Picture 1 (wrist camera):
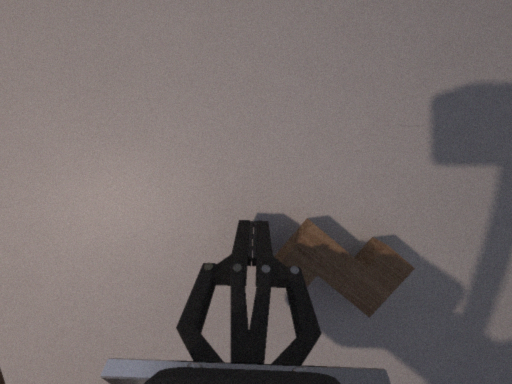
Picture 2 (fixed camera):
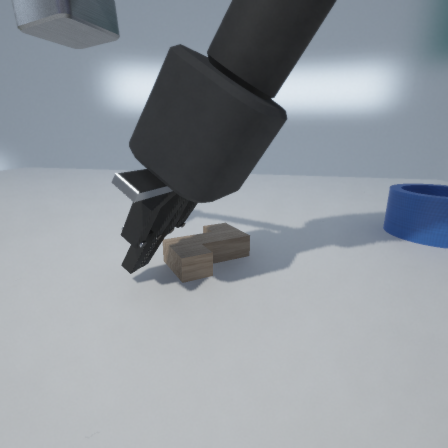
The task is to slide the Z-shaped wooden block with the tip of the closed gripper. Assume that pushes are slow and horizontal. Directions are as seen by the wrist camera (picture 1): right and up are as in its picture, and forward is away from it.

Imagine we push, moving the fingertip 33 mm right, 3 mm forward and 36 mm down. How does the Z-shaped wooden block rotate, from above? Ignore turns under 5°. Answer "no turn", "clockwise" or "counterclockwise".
counterclockwise
